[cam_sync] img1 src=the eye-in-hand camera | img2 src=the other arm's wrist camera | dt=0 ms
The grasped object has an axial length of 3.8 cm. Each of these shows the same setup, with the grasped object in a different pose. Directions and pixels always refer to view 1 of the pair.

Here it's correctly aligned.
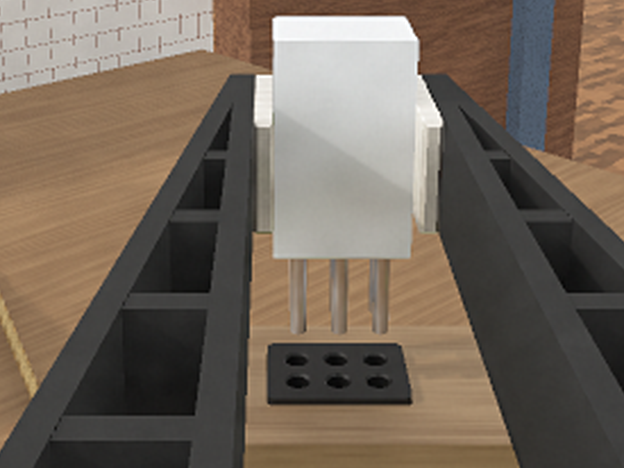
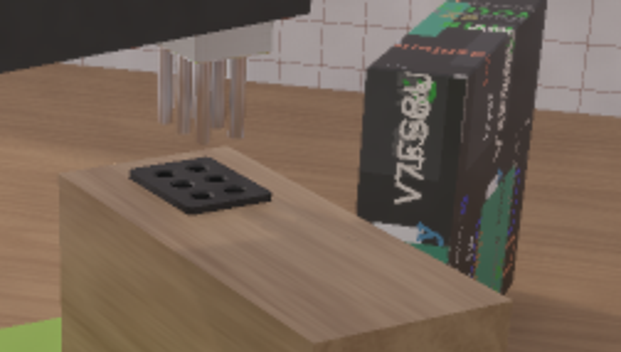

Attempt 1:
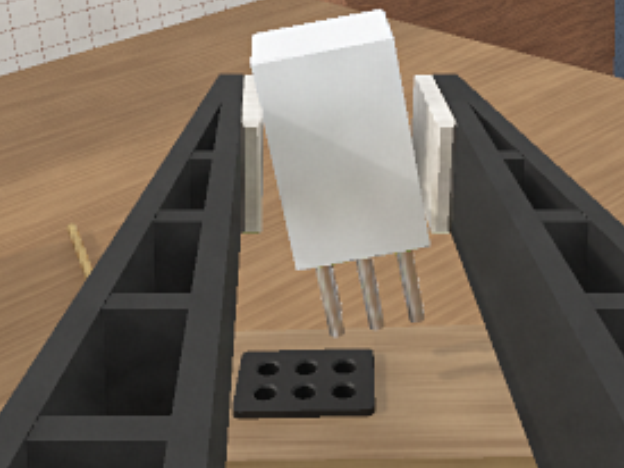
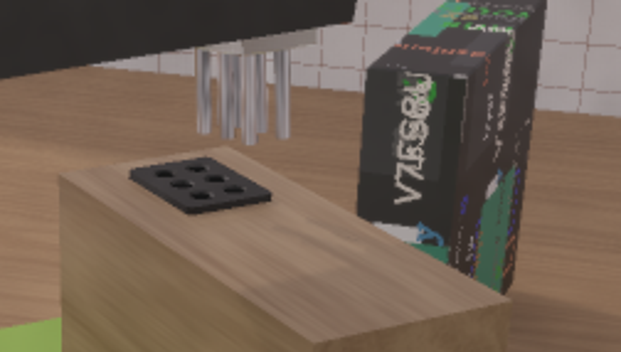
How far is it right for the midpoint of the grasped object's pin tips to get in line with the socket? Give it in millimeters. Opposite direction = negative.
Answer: -10
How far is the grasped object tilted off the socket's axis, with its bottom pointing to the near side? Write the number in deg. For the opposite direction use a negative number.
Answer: 1
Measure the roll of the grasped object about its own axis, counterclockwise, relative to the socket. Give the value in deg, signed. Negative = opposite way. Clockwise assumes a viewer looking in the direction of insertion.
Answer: 5
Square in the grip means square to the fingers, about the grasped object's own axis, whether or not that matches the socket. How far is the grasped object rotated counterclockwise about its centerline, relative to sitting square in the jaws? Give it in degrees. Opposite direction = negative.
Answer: 0
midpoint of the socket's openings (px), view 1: (305, 378)
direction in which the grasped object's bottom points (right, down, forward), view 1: [0.20, 0.93, 0.30]

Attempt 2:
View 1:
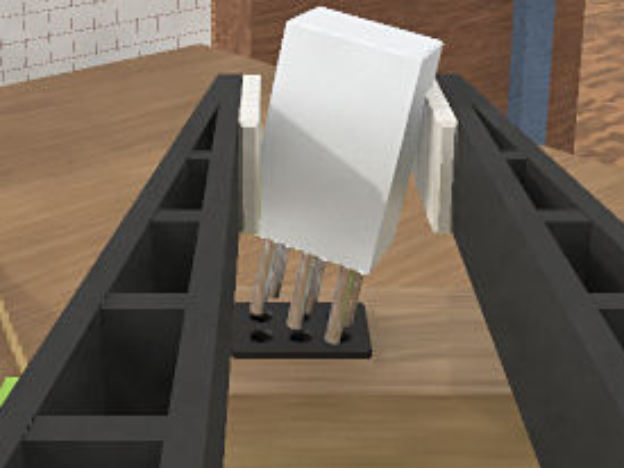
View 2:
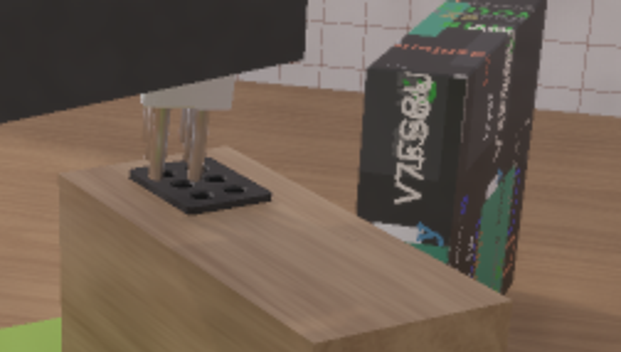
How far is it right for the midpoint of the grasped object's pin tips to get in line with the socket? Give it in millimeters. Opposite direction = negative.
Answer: 0
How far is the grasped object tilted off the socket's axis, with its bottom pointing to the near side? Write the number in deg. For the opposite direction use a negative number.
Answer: 0
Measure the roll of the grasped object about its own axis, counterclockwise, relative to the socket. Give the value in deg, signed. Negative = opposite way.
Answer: -21
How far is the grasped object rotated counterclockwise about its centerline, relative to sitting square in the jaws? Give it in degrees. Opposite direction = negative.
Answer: -22
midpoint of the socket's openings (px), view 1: (300, 325)
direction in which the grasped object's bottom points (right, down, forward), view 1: [-0.20, 0.94, 0.27]

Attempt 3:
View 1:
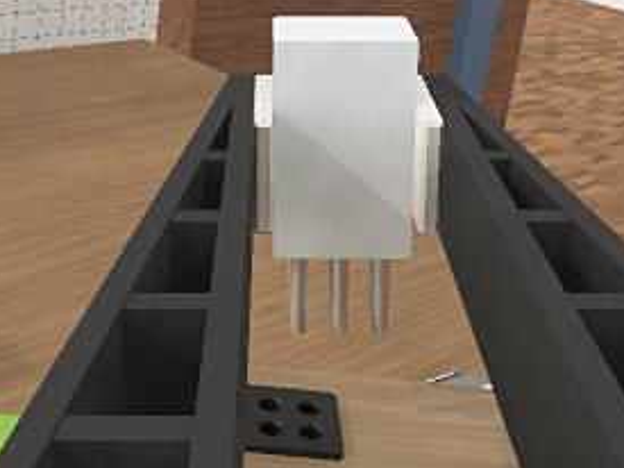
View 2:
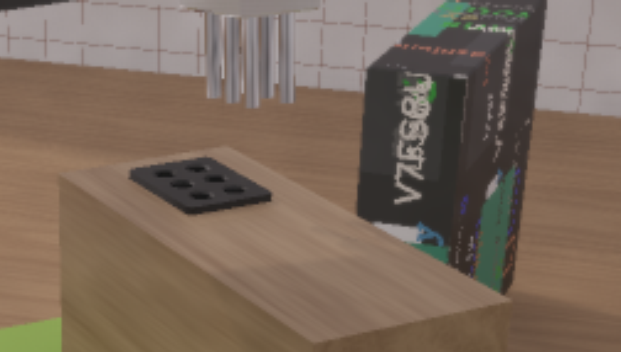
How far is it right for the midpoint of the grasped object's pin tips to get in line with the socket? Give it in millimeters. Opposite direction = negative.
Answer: -7
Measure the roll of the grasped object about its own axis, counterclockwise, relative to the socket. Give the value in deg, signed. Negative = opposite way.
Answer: -2
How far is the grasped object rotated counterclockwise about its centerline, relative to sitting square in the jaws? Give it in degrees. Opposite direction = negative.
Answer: 0
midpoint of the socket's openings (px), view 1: (270, 415)
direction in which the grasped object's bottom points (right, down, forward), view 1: [0.00, 0.97, 0.26]

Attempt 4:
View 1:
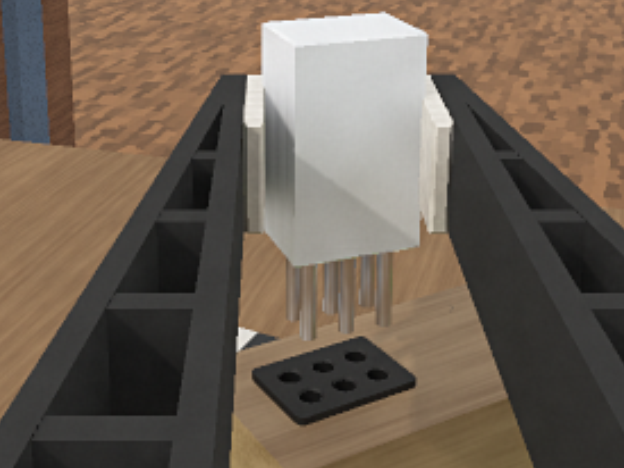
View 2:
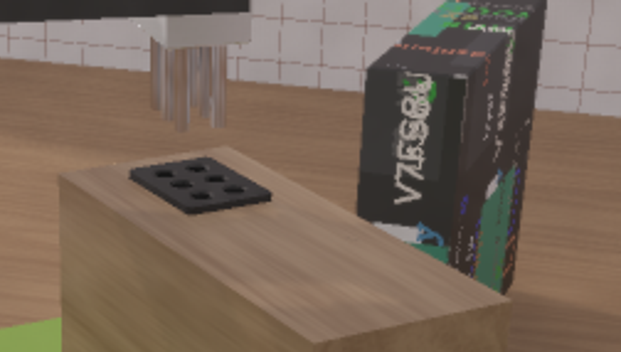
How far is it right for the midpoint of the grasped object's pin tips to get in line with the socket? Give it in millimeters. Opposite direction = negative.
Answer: 0
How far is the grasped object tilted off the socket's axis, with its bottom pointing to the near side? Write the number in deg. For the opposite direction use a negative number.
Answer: 0
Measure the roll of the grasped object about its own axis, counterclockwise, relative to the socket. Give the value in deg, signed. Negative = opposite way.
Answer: -10
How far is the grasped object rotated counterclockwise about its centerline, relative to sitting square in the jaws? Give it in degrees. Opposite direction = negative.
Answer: 19
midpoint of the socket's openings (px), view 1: (333, 374)
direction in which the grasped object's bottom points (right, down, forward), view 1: [0.00, 0.97, 0.26]
